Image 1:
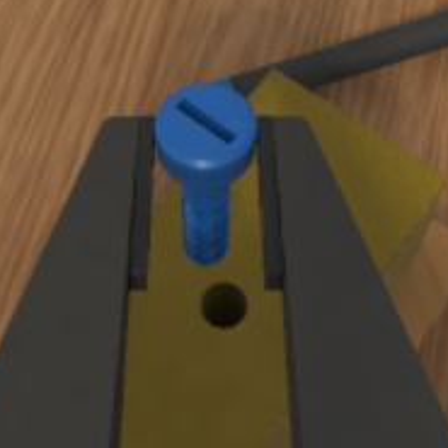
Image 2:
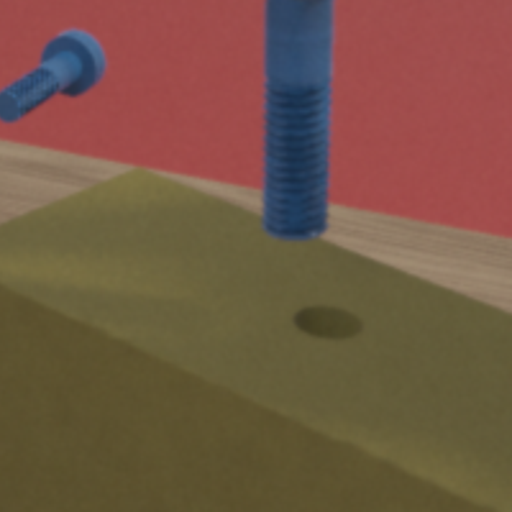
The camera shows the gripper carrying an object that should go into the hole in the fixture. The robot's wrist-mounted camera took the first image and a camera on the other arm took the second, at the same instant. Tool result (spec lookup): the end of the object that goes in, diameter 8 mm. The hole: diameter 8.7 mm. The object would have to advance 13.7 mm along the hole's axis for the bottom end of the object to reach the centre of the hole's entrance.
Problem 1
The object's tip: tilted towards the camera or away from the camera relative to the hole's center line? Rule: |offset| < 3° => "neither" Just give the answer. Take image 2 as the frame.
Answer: neither
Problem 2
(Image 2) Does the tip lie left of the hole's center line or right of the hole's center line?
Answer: Left
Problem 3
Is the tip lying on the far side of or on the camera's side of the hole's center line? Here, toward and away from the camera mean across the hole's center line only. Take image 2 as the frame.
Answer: Camera's side
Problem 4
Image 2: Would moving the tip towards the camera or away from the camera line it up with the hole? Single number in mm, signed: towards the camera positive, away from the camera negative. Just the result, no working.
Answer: -4
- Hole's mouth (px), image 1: [223, 305]
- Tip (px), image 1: [205, 246]
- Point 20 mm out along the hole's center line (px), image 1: [224, 264]
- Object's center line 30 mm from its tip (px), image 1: [205, 153]
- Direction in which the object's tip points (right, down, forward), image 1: [0.00, 0.63, 0.77]
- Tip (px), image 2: [295, 228]
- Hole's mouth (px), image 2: [328, 322]
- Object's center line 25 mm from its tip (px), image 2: [299, 22]
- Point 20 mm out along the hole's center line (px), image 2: [349, 172]
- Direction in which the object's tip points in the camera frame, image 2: [0.03, 0.86, 0.50]
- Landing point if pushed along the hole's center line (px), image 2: [282, 330]
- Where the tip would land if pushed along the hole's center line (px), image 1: [206, 274]
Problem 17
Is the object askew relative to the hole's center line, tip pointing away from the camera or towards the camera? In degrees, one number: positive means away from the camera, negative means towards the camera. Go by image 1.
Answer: -6
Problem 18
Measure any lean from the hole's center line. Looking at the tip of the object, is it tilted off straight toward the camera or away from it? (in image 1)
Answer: Toward
